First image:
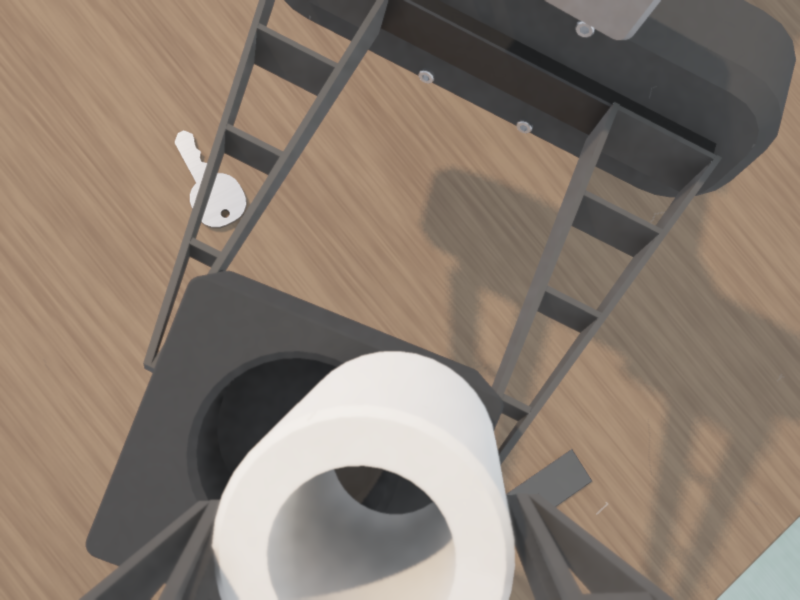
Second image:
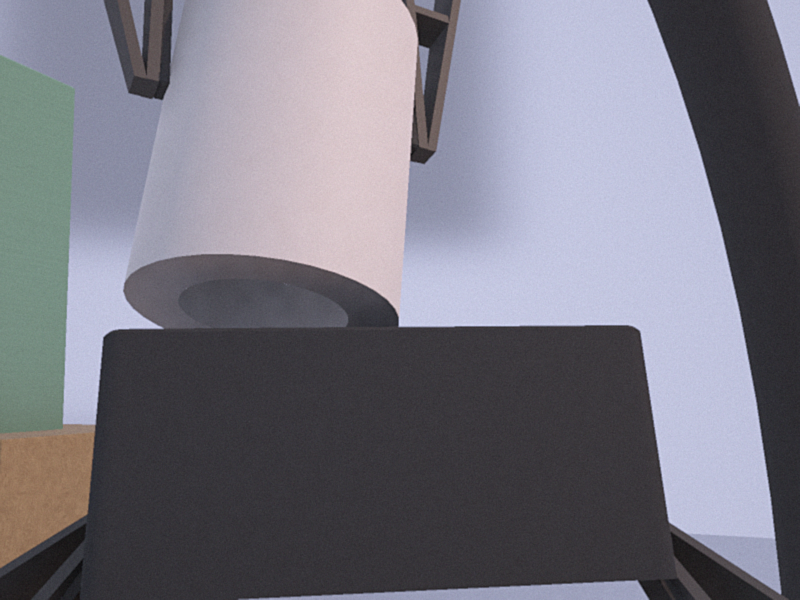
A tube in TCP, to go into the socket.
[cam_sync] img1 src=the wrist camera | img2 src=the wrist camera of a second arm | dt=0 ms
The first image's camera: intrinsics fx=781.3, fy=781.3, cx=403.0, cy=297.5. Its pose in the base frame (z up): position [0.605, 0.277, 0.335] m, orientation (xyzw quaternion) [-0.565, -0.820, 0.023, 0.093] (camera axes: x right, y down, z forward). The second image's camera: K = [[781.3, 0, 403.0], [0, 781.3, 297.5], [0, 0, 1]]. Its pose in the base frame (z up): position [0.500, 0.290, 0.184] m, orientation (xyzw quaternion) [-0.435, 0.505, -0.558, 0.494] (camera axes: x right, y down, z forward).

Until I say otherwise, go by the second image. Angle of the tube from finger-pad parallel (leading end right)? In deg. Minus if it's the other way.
-7

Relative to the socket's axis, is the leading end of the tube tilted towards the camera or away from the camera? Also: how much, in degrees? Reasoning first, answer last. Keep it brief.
Leading end at x=264, y=313
30 mm back along its center line: x=289, y=126
If it were straight, that would be at x=267, y=120
The difference has a component of 5.0 px away from the camera
At about 3.68 px/mm, that's 5.0 / 3.68 = 1.4 mm
Its back end leans asin(1.4 / 30) = 3° that way, so its leading end points towards the camera
Answer: Towards, 3°

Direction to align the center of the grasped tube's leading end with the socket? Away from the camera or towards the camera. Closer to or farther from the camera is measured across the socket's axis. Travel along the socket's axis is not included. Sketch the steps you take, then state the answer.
The second image: leading end at x=264, y=313, socket at x=378, y=377
The first image: leading end at x=393, y=452, socket at x=294, y=457
Let g be the gap along the axis, d the offset away from the second image's camera, and s the offset to the right in the second image
s ≈ -15.8 mm
In the second image it looks 9.2 mm out along the axis: 0.97 g - 0.23 d - 0.02 s = 9.2
In the first image it looks -6.1 mm out along the axis: 0.28 g + 0.96 d - 0.07 s = -6.1
Solving: g = 6.9 mm, d = -9.5 mm
Answer: Away

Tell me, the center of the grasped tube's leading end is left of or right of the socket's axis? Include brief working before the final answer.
Leading end at x=264, y=313, socket at x=378, y=377
Gap along the axis ≈ 6.9 mm
Pushed straight in, it lands at x=263, y=362
Its miss has a component of 115.0 px left
Scale that way ≈ 7.25 px/mm
Offset = 115.0 / 7.25 = 15.9 mm
Answer: Left

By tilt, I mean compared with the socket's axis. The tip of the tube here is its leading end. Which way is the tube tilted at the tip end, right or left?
Left

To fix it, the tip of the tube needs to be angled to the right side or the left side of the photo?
It needs to be angled to the right side.
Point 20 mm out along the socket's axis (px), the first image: x=283, y=490
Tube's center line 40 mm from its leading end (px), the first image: x=367, y=535
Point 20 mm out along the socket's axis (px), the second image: x=374, y=250
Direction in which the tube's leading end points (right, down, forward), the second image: [-0.06, 0.92, -0.38]
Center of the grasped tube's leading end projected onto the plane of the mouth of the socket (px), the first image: x=392, y=443
